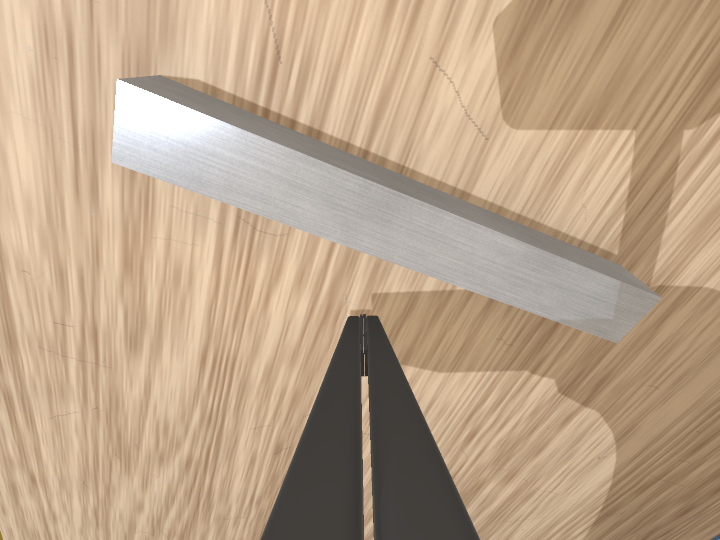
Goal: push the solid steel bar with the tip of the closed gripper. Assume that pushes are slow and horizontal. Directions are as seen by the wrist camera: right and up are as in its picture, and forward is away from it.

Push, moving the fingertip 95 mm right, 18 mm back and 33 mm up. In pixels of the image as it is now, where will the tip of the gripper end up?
[599, 252]

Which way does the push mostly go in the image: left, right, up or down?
right

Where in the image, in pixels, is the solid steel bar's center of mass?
[411, 222]

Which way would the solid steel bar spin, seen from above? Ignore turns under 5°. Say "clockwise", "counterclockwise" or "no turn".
counterclockwise
